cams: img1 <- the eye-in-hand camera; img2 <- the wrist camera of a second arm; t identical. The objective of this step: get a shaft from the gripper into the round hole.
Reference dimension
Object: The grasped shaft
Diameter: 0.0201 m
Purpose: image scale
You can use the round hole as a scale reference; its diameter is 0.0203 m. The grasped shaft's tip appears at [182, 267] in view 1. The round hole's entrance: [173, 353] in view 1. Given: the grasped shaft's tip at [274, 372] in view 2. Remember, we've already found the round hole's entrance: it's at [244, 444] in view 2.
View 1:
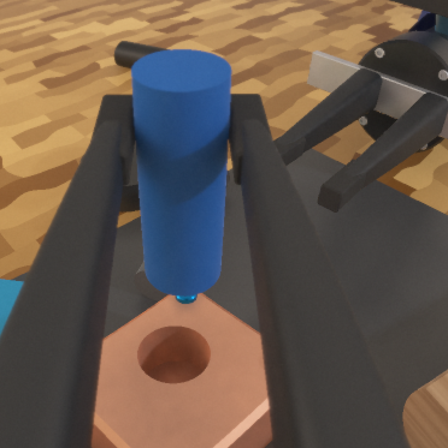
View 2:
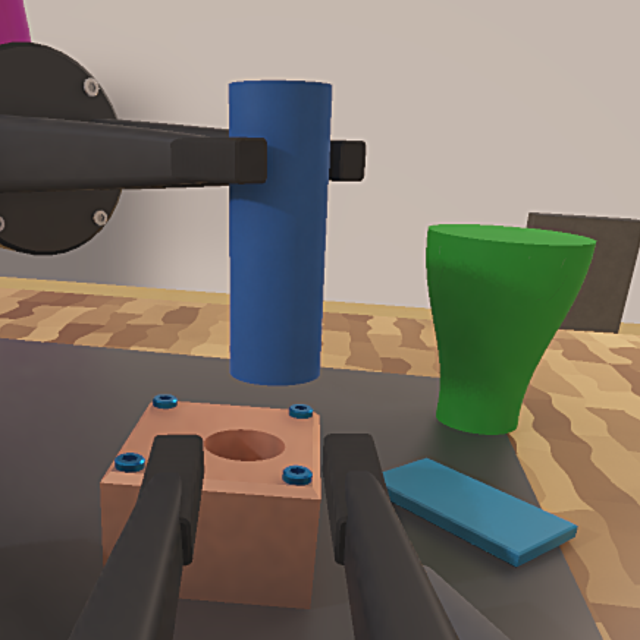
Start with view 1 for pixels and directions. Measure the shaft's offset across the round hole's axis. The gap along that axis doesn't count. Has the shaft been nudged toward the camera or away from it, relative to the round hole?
Away from it

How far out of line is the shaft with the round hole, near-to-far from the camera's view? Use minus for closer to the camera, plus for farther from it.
+12.2 mm

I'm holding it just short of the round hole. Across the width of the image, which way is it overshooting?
To the right.

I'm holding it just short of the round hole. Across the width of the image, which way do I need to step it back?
To the left.

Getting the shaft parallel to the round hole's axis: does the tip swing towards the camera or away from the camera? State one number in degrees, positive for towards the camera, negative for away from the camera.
+2
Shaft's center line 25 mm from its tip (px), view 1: [182, 195]
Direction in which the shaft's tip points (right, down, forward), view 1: [0.01, 0.87, 0.49]
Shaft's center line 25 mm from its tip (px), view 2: [277, 257]
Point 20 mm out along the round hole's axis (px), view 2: [248, 367]
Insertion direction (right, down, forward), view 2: [-0.05, 0.92, 0.39]
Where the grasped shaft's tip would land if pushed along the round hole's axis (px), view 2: [269, 464]
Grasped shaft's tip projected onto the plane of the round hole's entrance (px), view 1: [184, 320]

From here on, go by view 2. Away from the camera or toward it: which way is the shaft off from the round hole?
toward

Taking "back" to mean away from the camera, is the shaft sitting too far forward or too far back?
too far forward

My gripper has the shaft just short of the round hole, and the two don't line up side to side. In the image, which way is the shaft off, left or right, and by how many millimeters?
Right, 6.2 mm

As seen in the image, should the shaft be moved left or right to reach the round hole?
Left
